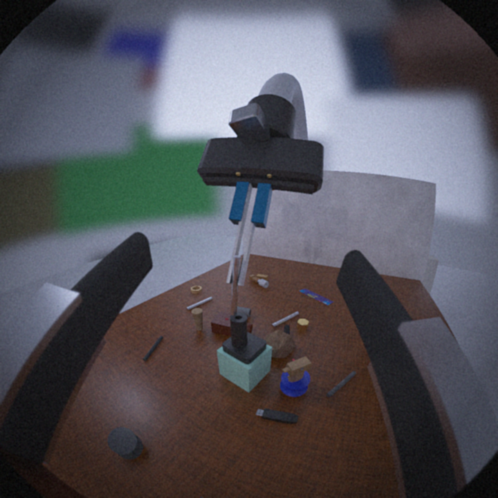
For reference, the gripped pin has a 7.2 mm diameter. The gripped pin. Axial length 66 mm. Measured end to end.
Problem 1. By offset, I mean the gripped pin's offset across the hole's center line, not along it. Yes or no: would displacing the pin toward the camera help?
Yes
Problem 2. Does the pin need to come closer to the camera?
Yes.
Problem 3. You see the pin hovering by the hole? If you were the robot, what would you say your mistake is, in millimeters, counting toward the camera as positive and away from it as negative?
-4 mm
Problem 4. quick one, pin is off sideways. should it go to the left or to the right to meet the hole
to the right
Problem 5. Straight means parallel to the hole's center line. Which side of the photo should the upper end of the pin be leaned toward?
The left.
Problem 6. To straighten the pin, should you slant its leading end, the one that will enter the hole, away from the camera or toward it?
toward
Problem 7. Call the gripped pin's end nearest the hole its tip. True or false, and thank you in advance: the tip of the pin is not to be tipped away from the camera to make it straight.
True
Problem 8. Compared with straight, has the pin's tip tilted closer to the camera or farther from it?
Farther from the camera.
